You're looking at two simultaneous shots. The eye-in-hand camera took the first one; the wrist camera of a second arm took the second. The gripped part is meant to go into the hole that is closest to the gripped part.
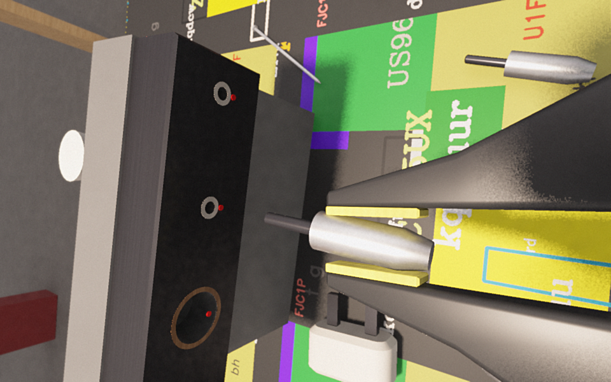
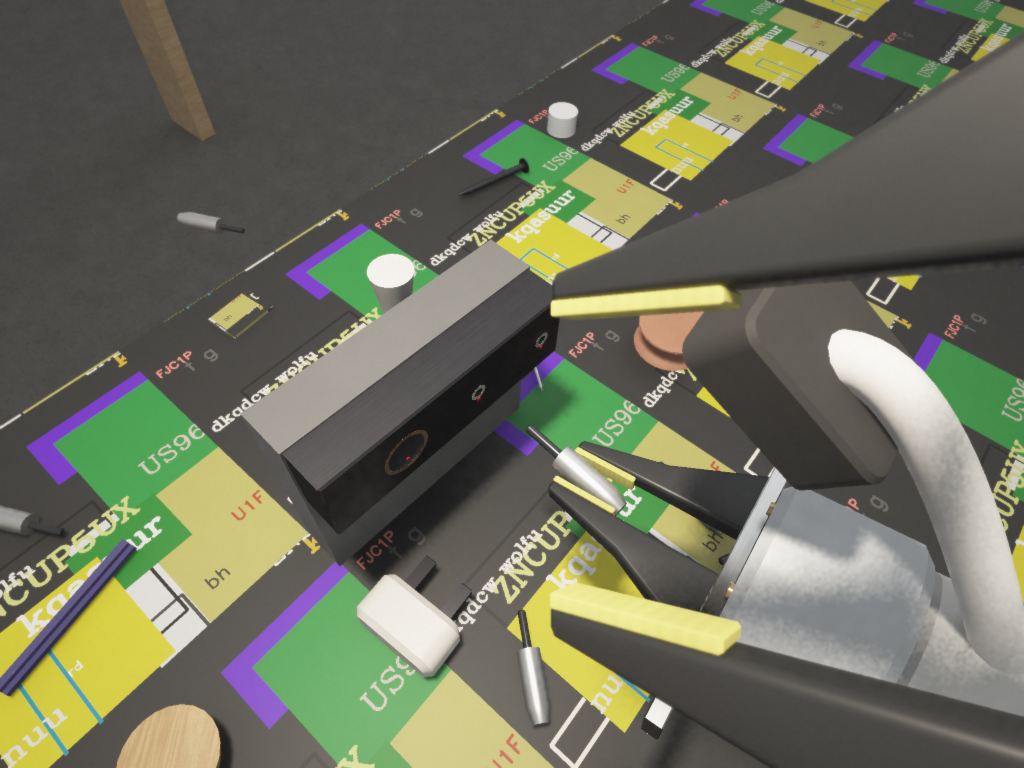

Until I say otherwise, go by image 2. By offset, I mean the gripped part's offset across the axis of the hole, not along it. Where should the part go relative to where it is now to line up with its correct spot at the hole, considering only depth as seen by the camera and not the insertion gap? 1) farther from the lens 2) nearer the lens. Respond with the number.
1
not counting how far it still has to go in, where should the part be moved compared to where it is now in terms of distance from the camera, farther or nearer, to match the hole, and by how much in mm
farther, 1.2 mm
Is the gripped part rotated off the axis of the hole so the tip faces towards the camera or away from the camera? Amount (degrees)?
Towards, 2°
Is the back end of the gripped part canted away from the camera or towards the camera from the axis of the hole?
Away
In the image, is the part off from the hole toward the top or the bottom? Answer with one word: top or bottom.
top
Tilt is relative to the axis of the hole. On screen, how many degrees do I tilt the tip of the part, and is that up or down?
2°, down
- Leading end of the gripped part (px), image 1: (266, 217)
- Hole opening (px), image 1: (209, 207)
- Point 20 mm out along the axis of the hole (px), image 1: (252, 217)
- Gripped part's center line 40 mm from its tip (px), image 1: (396, 247)
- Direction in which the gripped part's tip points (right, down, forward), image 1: [-0.86, -0.16, 0.48]
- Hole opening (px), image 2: (478, 392)
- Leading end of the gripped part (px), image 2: (528, 427)
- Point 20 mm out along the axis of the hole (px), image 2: (513, 420)
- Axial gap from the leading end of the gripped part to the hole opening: 27.1 mm
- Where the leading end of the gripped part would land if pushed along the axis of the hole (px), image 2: (480, 388)
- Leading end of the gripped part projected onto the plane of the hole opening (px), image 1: (206, 204)
